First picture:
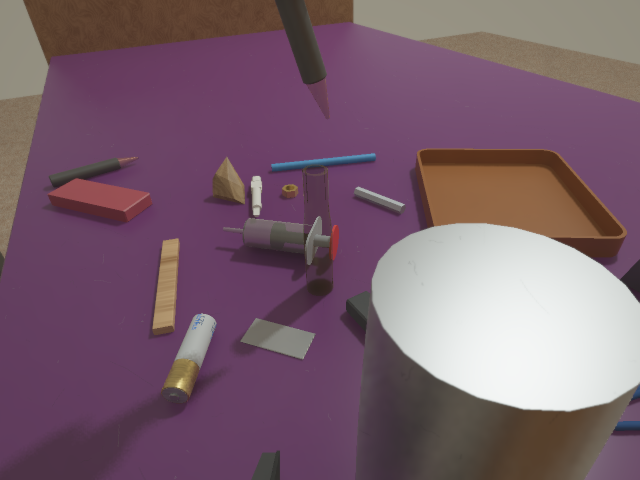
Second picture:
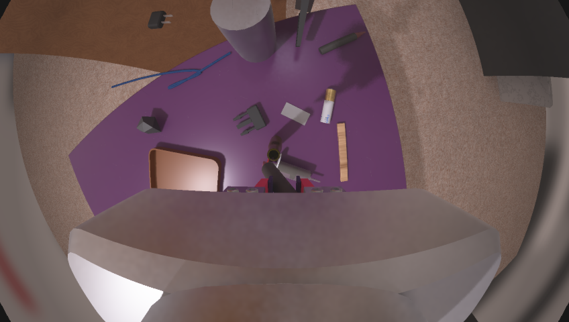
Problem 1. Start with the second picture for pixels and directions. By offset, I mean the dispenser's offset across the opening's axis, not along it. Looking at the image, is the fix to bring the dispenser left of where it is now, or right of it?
The fix is to bring it right.
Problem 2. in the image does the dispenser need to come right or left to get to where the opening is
right
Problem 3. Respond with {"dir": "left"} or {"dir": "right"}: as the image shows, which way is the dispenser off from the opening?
{"dir": "left"}
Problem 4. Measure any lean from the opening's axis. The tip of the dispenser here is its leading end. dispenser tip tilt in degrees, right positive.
-16
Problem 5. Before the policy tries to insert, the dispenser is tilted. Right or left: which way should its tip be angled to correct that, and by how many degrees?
Right, 16 degrees
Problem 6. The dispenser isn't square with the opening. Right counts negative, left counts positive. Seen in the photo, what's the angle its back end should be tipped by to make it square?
16°
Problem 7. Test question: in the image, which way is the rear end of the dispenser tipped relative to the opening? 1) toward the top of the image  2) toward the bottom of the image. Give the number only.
2
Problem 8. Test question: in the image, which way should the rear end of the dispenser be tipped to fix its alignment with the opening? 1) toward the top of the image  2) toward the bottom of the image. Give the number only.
1
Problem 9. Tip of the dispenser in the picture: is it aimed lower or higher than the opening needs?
higher
